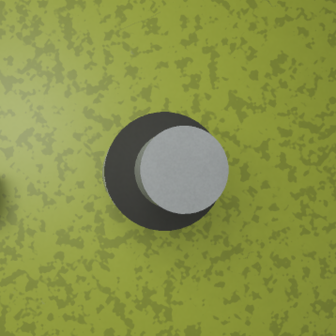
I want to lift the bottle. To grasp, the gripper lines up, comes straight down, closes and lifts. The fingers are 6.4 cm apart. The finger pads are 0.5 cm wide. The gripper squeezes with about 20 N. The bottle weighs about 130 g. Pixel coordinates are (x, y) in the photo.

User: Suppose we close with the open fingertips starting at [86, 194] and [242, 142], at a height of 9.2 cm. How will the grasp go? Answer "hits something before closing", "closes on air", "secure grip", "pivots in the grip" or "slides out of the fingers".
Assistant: secure grip
